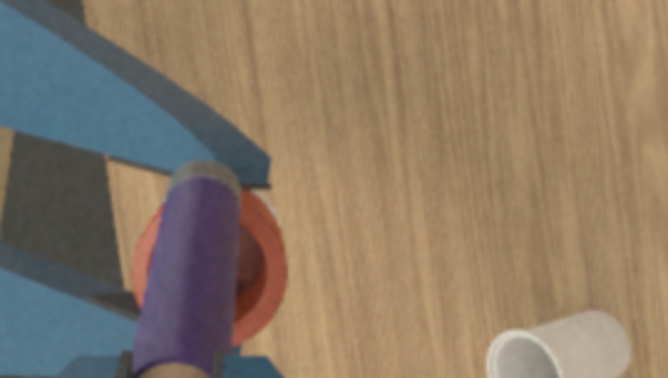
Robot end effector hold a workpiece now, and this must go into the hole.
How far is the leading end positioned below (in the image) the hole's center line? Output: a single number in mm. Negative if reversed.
-15.1

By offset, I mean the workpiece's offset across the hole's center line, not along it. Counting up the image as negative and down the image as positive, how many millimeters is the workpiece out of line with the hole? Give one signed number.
-15.1 mm

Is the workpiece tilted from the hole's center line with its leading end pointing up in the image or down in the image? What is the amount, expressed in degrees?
up, 17 deg

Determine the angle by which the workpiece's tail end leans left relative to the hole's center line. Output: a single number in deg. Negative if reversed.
1

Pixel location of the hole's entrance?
x=209, y=273

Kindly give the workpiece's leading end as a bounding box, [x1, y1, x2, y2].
[172, 162, 235, 221]

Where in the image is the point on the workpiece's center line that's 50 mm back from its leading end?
x=184, y=336

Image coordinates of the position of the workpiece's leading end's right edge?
x=235, y=192

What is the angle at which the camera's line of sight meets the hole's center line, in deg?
11 deg

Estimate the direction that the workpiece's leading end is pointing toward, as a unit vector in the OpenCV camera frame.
[-0.01, -0.34, 0.94]

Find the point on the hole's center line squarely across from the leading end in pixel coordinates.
x=209, y=274
